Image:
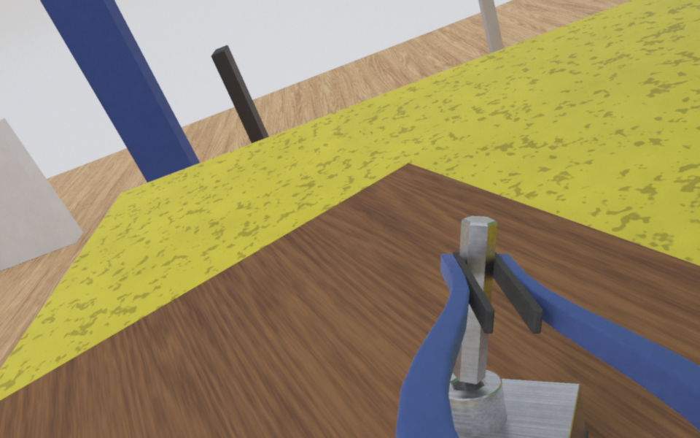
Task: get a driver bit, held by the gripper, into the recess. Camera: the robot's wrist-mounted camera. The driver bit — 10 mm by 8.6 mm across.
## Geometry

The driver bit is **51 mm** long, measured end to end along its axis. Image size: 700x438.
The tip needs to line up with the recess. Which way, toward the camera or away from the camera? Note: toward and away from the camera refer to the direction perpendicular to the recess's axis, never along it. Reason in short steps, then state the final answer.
Tip at (468, 376), recess at (468, 382)
Gap along the axis ≈ 2.7 mm
Pushed straight in, it lands at (470, 385)
Its miss has a component of 2.5 px toward the camera
Scale that way ≈ 1.55 px/mm
Offset = 2.5 / 1.55 = 1.6 mm
So: away
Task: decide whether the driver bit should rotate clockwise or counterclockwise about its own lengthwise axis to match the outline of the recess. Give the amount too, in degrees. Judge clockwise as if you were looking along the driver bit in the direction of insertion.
12° clockwise
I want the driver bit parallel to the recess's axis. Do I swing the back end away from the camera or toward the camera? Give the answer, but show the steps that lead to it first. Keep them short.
If it were straight, the driver bit would be seen about 63° from end-on
It's seen about 59° from end-on
Its back end leans 63 - 59 = 4° toward the camera, so its tip points away from the camera
So: away
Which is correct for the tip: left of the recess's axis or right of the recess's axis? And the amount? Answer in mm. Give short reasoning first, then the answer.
Tip at (468, 376), recess at (468, 382)
Gap along the axis ≈ 2.7 mm
Pushed straight in, it lands at (470, 385)
Its miss has a component of 1.3 px right
Scale that way ≈ 3.26 px/mm
Offset = 1.3 / 3.26 = 0.4 mm
So: 0.4 mm right
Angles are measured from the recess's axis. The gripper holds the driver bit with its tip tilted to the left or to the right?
The tip is tilted to the left.
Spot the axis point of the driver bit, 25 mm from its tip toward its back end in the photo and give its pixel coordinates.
(473, 302)
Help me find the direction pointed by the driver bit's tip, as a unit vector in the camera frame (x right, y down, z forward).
[0.00, 0.96, 0.26]
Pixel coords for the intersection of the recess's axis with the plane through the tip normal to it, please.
(467, 374)
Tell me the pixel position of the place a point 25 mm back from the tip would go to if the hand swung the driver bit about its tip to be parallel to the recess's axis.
(457, 300)
